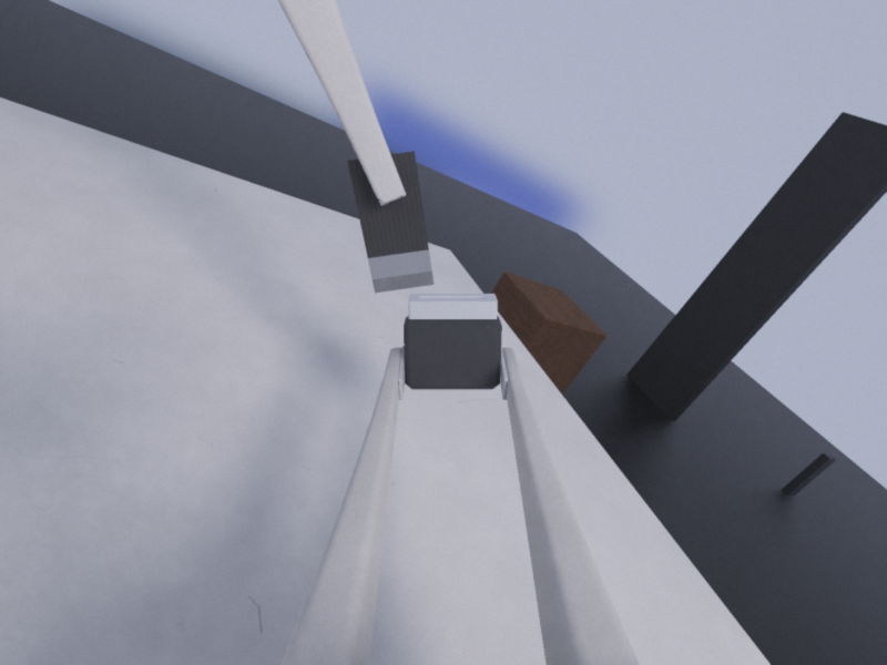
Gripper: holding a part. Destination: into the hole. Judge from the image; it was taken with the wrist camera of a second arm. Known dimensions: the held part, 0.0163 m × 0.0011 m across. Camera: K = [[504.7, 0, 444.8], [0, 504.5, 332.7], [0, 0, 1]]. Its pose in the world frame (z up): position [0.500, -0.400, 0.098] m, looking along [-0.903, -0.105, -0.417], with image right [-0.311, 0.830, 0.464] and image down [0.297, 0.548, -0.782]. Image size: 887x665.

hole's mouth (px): (452, 297)
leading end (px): (404, 288)
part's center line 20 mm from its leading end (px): (391, 216)
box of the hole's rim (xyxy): [420, 296, 484, 298]
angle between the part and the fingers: 22 degrees
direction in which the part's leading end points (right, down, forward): [0.13, 0.87, 0.47]
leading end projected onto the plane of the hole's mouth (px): (404, 296)

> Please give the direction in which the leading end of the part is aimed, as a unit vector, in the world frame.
[-0.20, 0.53, -0.82]

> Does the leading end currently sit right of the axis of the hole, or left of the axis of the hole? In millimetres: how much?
left, 13 mm

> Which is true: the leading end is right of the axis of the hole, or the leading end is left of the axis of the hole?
left

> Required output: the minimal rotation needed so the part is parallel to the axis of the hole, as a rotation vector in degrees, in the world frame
[-4, -10, -6]

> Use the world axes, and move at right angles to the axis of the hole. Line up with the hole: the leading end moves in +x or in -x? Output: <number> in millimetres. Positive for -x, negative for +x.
3

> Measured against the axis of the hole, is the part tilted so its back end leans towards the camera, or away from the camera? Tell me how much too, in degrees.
towards, 10 degrees

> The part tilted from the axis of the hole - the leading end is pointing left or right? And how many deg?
right, 8 degrees

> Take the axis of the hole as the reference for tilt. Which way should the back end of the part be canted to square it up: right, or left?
It should be canted right.

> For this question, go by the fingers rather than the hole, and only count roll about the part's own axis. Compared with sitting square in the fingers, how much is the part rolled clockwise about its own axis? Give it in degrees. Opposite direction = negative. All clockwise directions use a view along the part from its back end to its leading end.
2

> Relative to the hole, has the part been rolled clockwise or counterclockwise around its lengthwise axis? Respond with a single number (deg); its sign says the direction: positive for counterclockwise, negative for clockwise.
3

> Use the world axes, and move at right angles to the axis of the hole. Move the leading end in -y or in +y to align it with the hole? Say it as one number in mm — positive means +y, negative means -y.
11
